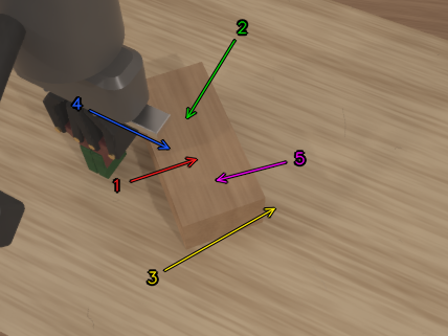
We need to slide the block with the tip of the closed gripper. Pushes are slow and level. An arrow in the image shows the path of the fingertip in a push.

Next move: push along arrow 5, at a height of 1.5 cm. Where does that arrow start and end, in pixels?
From (285, 162) to (217, 180)

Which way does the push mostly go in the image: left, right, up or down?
left

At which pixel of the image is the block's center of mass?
(194, 152)

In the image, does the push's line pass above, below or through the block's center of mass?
Below it

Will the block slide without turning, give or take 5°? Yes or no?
No
